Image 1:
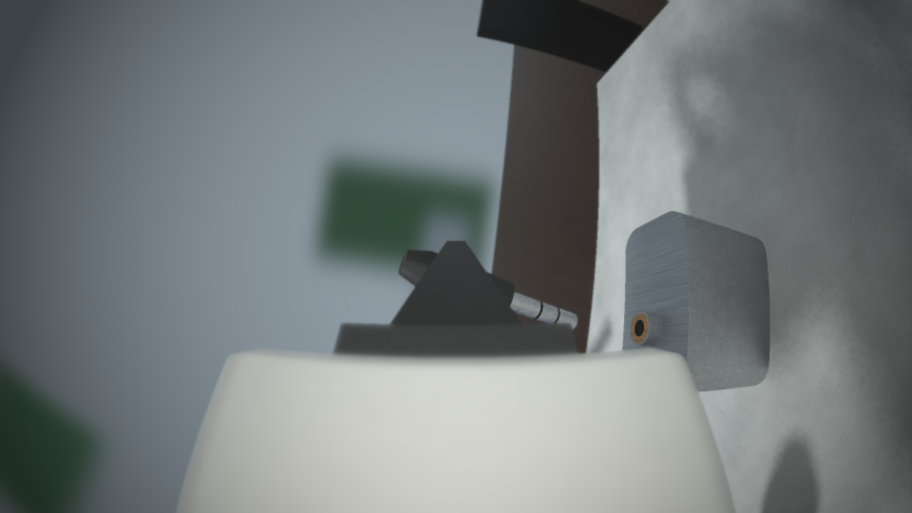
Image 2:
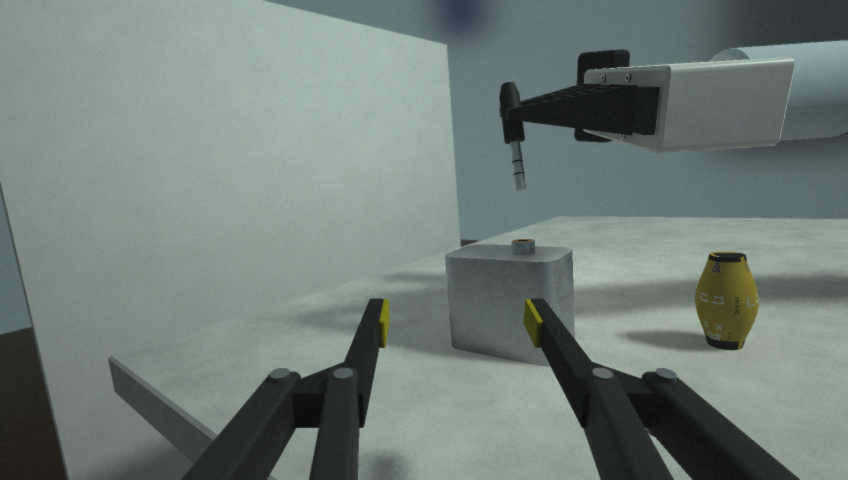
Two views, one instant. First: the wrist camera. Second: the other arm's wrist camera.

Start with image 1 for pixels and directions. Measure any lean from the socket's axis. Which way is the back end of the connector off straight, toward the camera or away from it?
Toward the camera, by 11°.

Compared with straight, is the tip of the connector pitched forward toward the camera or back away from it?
The tip is pitched back away from the camera.

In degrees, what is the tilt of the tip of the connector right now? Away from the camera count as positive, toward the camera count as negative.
+11°

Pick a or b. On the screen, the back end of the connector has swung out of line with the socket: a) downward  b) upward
b

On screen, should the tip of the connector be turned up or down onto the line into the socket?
up

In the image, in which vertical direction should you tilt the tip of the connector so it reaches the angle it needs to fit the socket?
Up
